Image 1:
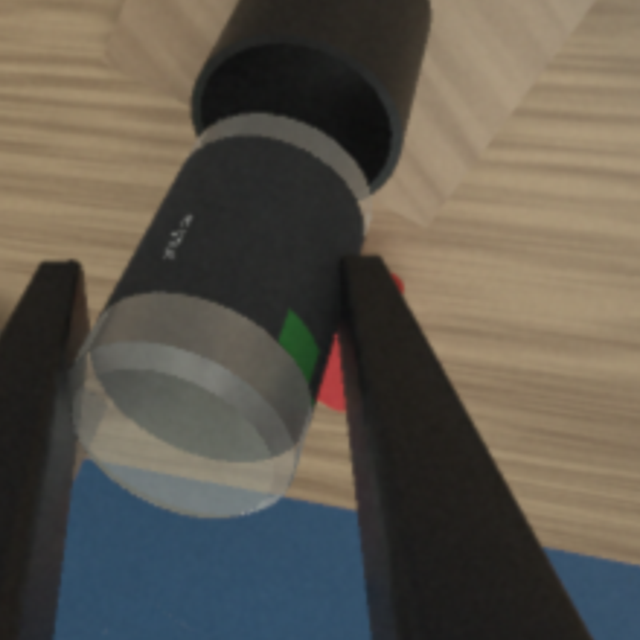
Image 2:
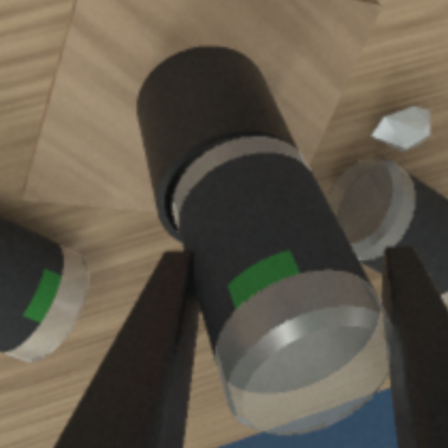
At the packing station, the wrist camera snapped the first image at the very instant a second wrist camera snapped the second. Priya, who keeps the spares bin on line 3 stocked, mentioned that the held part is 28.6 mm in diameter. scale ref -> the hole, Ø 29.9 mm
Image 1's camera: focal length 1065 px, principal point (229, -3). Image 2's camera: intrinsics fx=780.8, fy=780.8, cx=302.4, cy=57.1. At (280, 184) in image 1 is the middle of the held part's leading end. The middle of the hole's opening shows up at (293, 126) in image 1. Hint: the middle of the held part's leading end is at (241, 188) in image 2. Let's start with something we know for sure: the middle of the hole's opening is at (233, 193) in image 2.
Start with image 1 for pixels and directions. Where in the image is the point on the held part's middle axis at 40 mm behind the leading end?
(191, 395)

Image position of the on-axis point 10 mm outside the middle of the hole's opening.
(278, 167)

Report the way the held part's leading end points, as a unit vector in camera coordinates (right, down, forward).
[0.30, -0.49, 0.82]

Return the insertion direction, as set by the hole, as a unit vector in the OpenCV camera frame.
[0.28, -0.49, 0.82]

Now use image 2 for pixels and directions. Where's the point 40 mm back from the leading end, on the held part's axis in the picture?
(304, 345)

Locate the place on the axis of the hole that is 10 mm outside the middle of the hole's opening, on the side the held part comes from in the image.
(244, 225)

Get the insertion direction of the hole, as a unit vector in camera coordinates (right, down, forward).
[-0.29, -0.51, 0.81]

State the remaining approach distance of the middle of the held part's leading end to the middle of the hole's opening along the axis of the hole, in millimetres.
6.0 mm

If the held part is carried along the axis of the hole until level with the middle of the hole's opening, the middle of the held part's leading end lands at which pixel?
(234, 169)

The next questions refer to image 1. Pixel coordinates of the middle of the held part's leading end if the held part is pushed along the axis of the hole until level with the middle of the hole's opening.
(289, 159)

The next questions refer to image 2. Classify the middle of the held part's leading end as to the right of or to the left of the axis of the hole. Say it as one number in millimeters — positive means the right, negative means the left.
1.8

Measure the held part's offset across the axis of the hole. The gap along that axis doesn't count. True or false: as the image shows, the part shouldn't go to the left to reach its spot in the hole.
False

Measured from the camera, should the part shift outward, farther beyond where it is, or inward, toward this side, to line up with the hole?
Outward

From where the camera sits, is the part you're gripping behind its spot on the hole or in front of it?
In front
